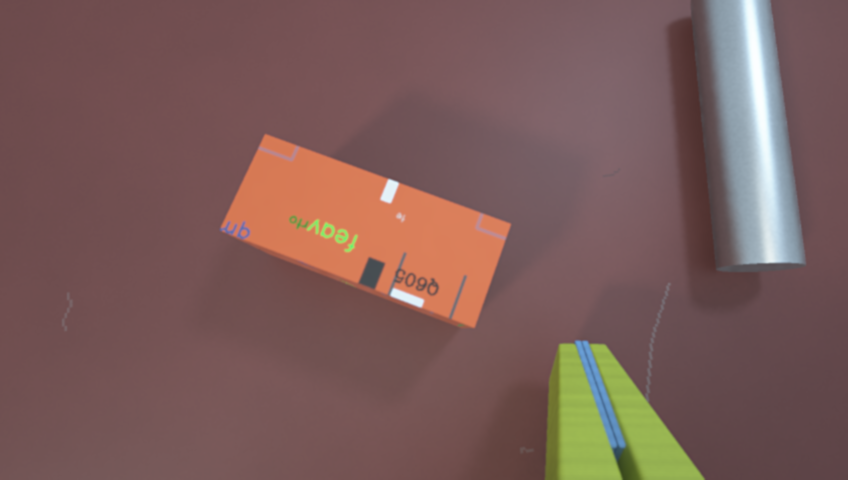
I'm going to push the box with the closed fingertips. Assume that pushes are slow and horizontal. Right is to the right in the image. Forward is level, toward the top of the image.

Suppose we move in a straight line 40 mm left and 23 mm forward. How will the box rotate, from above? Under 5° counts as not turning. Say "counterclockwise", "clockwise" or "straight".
straight

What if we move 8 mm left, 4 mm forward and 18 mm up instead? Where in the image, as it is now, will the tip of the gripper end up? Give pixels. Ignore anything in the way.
(565, 347)
